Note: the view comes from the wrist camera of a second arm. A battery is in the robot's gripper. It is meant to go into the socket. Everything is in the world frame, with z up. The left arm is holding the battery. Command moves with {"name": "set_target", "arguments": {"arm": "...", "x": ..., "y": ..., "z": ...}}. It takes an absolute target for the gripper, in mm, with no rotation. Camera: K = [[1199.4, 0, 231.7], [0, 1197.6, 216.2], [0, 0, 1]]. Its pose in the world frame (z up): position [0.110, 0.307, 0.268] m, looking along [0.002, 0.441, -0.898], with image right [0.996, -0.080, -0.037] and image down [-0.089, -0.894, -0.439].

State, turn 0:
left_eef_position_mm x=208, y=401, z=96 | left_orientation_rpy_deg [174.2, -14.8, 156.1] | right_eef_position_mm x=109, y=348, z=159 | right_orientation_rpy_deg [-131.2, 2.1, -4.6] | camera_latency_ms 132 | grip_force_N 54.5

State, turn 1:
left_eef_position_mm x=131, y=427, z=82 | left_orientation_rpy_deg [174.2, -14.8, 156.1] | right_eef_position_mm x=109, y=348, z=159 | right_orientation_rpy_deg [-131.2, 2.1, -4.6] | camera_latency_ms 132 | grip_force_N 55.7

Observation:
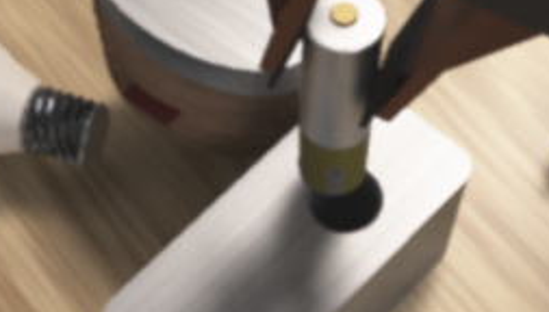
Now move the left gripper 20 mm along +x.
{"name": "set_target", "arguments": {"arm": "left", "x": 151, "y": 427, "z": 82}}

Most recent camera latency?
132 ms

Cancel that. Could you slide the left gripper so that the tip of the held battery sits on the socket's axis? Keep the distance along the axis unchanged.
{"name": "set_target", "arguments": {"arm": "left", "x": 133, "y": 423, "z": 82}}
